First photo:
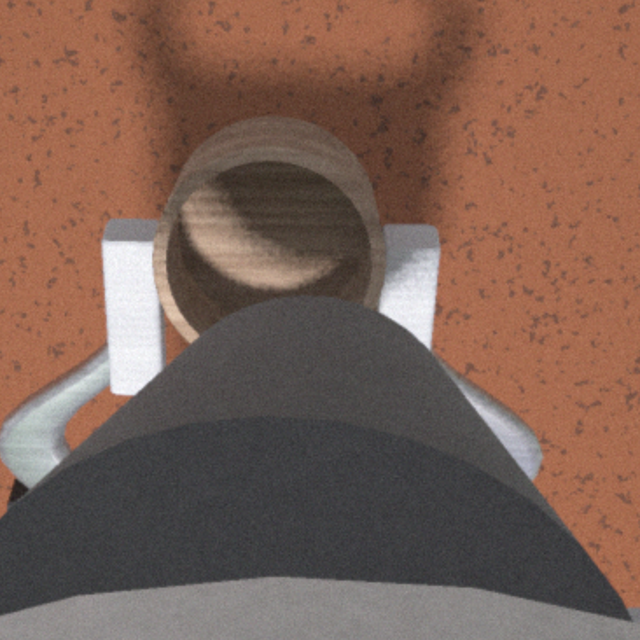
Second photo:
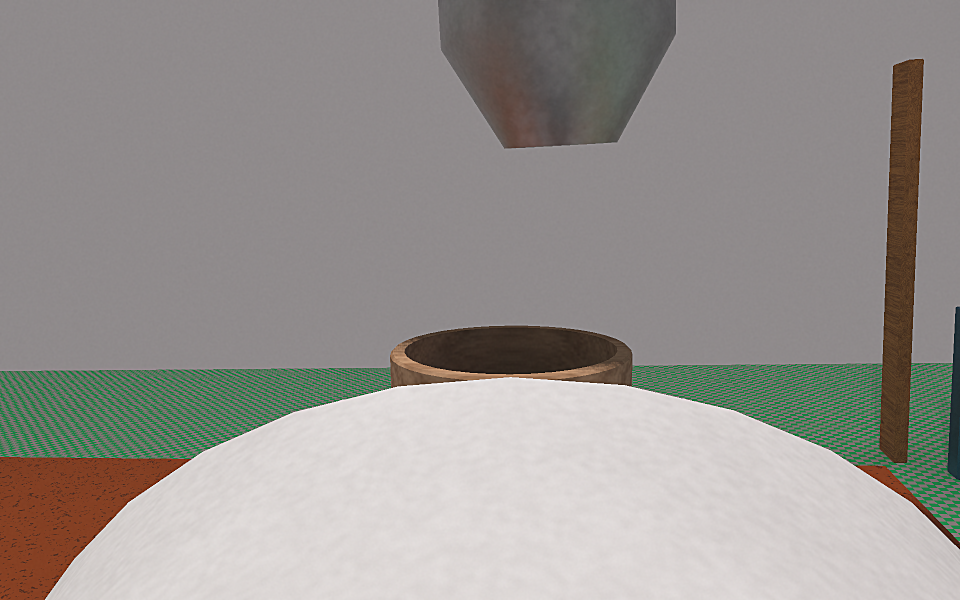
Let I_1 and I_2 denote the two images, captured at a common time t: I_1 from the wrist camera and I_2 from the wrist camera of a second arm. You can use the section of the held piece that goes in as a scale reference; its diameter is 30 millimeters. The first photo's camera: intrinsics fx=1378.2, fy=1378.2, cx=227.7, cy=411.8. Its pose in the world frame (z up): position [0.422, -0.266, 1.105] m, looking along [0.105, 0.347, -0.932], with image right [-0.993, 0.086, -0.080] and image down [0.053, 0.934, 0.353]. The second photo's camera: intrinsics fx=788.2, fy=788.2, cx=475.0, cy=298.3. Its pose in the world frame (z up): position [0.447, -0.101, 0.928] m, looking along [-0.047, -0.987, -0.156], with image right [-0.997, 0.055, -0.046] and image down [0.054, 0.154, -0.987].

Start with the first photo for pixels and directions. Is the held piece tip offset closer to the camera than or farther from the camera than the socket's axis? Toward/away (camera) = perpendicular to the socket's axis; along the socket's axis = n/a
Farther

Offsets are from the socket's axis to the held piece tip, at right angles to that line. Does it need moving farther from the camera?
No.

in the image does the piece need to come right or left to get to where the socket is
left

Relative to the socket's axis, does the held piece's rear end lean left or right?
Left

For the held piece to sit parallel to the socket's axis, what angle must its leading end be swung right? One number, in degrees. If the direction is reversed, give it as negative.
-2

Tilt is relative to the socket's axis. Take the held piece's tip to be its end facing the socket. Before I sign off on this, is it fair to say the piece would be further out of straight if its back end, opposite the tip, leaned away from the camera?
Yes

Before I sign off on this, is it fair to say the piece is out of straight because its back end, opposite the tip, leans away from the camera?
Yes
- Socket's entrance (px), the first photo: x=268, y=264
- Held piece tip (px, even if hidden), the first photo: x=313, y=378
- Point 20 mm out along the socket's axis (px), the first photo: x=265, y=300
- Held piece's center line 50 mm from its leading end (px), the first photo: x=297, y=555
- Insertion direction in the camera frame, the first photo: [0.05, -0.35, 0.93]
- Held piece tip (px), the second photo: x=560, y=145
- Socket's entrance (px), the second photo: x=510, y=347
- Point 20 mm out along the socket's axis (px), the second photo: x=508, y=212
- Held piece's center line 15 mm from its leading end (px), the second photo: x=556, y=26
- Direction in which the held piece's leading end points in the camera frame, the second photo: [0.06, 0.98, 0.18]
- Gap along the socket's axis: 29.1 mm
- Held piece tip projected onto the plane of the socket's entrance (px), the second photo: x=560, y=360
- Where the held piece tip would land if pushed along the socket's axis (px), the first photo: x=312, y=316
